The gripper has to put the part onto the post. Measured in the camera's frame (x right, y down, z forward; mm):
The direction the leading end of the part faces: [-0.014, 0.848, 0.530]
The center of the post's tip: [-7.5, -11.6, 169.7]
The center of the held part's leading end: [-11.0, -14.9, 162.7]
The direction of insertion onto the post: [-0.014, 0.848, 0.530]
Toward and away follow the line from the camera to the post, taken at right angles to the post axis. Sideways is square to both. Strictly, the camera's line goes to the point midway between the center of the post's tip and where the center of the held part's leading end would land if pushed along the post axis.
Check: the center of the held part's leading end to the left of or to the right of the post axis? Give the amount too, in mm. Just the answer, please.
left, 3.8 mm
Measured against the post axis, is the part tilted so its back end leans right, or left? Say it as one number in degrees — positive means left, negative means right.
0
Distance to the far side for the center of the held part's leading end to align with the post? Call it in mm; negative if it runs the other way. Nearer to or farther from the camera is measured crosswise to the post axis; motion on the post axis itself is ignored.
+4.0
